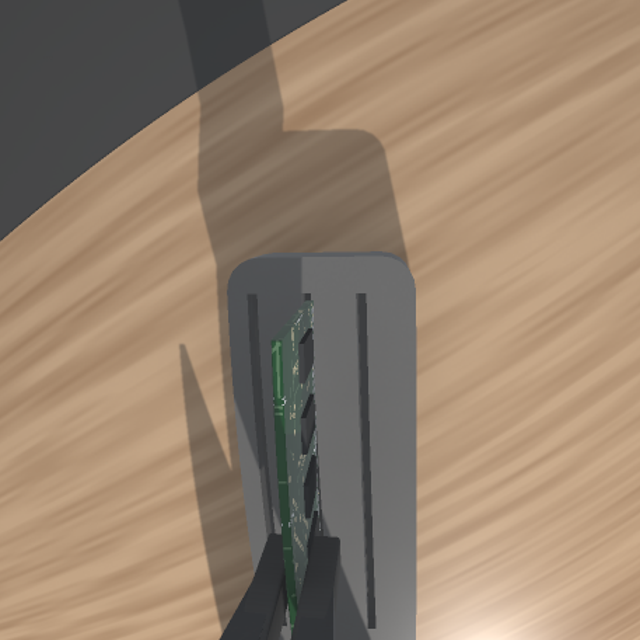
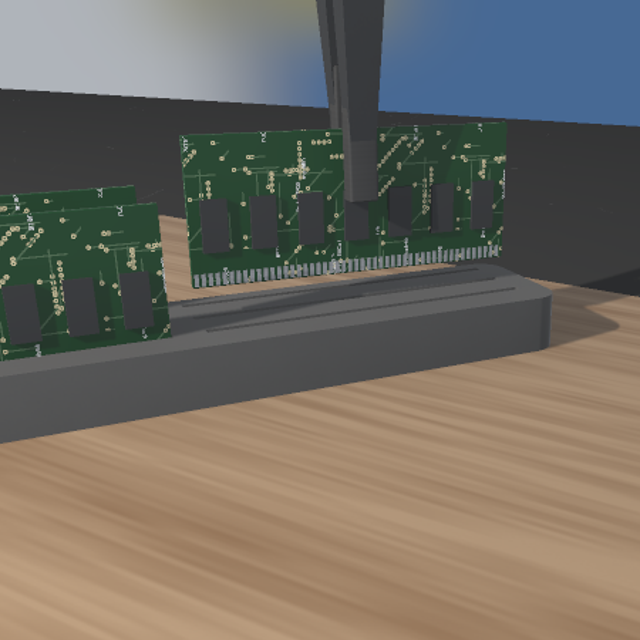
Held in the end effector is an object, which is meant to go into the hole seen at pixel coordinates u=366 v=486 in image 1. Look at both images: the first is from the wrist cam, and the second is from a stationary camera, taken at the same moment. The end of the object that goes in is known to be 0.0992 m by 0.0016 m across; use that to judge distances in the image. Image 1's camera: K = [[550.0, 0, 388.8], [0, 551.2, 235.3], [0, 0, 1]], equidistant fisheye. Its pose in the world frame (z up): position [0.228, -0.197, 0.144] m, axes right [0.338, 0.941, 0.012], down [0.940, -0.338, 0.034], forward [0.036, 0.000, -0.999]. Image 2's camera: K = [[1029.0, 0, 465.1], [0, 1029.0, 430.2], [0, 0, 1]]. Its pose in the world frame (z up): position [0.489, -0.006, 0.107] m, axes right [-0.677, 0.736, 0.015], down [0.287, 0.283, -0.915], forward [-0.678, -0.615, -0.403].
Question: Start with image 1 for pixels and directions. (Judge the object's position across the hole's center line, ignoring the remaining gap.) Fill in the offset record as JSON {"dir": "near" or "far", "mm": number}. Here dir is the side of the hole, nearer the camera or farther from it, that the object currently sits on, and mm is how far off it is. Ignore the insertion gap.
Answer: {"dir": "far", "mm": 1.9}
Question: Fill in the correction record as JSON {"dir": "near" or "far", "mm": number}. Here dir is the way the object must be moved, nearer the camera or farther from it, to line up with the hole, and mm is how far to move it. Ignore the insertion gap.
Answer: {"dir": "near", "mm": 1.9}
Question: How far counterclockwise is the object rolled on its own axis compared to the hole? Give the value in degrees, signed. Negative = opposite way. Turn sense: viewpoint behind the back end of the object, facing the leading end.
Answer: -1.2
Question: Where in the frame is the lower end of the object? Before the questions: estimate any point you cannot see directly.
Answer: [315, 501]
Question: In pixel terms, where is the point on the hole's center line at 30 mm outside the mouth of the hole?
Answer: [362, 552]
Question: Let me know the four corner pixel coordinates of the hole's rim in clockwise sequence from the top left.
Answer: [356, 300], [366, 300], [376, 624], [367, 624]
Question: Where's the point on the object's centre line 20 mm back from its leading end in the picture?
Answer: [306, 546]
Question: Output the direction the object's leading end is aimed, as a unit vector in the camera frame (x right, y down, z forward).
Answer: [-0.03, -0.03, 1.00]
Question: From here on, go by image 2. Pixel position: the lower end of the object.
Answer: [356, 271]
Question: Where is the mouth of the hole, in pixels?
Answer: [373, 308]
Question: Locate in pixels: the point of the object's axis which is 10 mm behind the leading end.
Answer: [356, 238]
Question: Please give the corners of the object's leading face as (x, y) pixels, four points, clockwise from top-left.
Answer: [201, 286], [491, 256], [494, 257], [202, 288]
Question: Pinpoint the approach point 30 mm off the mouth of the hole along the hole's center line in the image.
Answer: [371, 206]
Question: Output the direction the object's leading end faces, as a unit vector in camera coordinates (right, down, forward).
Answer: [-0.03, 0.91, 0.41]
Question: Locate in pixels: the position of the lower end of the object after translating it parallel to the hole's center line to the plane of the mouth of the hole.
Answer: [357, 297]
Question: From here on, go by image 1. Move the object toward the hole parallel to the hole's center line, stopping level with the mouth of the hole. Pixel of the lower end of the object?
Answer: [319, 486]
